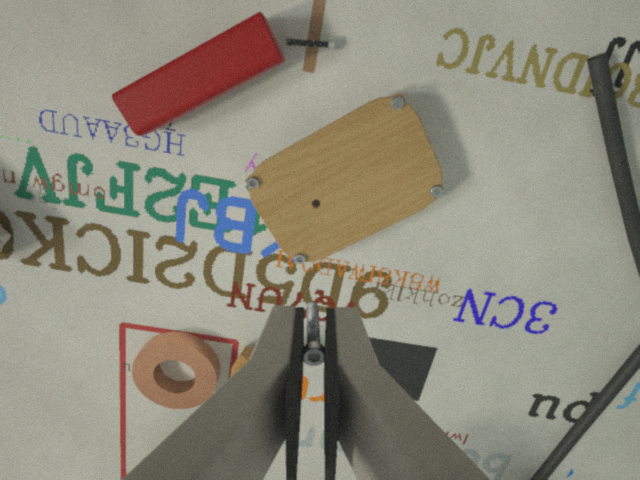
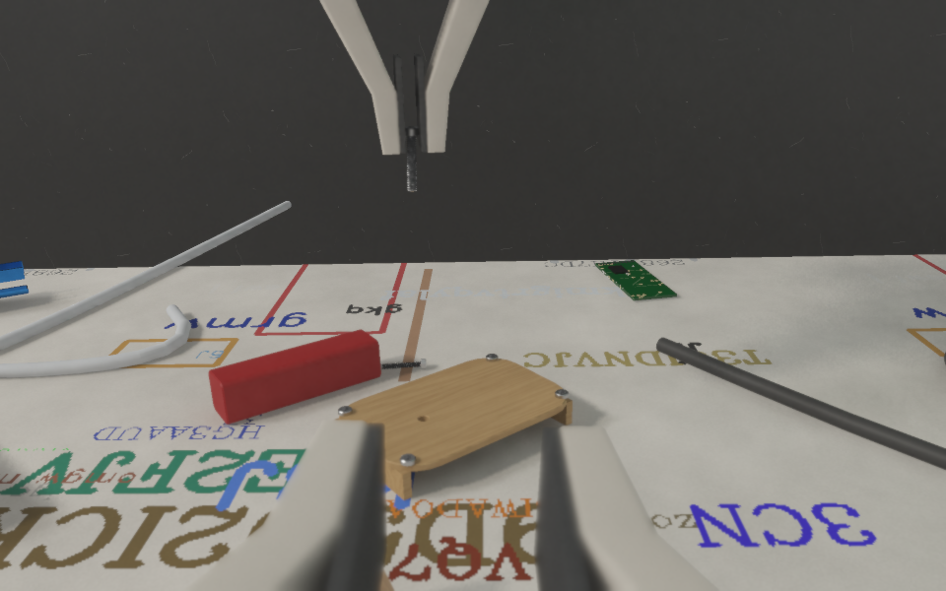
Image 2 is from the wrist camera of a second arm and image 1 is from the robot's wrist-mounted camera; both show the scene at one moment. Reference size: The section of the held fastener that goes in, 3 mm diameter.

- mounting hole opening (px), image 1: [316, 203]
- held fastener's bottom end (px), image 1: [312, 306]
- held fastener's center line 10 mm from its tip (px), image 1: [313, 331]
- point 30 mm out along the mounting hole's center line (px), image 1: [315, 228]
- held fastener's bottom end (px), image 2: [412, 190]
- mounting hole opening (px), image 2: [423, 418]
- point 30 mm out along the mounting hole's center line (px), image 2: [419, 338]
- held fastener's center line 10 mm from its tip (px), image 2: [411, 157]
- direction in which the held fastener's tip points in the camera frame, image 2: [-0.01, 0.94, 0.35]
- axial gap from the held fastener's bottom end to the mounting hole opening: 80 mm
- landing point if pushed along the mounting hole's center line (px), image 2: [424, 421]
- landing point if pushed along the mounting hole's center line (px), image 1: [316, 208]

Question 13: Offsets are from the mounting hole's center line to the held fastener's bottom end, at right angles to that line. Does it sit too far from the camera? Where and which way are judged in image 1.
Yes.

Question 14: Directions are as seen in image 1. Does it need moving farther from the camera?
No.
